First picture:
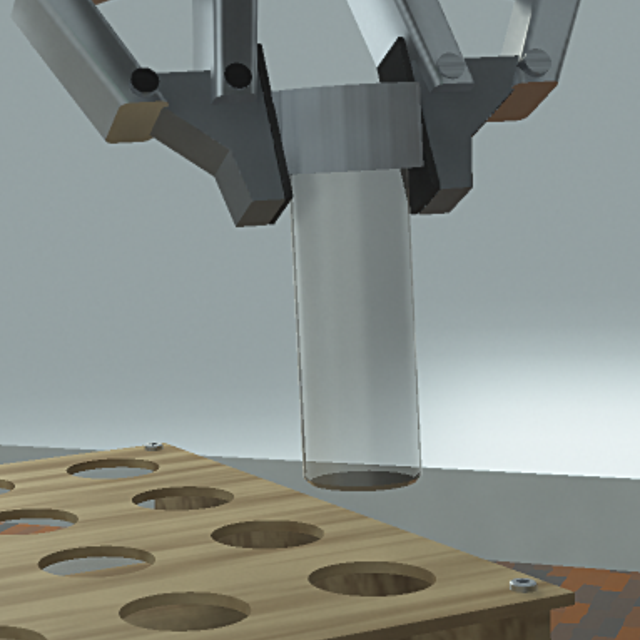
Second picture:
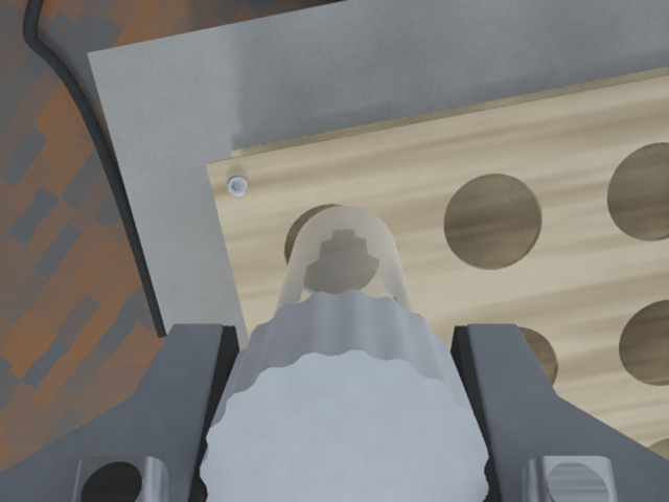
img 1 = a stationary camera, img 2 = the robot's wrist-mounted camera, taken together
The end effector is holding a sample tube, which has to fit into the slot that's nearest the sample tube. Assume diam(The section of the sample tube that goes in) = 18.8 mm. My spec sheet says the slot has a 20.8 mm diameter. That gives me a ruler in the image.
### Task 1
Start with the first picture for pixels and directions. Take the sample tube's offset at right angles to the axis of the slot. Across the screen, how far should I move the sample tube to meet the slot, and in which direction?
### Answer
0.9 mm to the right
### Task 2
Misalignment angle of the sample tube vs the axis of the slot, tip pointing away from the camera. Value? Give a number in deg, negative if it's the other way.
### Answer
-2
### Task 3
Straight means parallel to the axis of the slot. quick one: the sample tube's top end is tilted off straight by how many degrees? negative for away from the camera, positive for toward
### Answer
-2°
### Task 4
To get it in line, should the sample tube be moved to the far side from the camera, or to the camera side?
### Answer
To the far side from the camera, 4.8 mm.
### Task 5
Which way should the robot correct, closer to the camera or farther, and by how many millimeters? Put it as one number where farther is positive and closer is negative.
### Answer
+4.8 mm
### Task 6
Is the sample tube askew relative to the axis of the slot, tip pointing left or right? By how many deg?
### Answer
right, 1 degree
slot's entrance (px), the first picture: (371,578)
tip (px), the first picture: (362,480)
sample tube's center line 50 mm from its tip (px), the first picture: (347,169)
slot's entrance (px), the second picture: (332,252)
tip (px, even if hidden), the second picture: (344,254)
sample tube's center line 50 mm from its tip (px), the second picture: (344,397)
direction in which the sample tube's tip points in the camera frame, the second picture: [0.00, -0.28, 0.96]
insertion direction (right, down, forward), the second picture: [0.00, -0.25, 0.97]
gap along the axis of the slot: 17.4 mm
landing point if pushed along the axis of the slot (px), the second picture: (344,233)
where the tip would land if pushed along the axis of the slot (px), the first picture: (366,586)
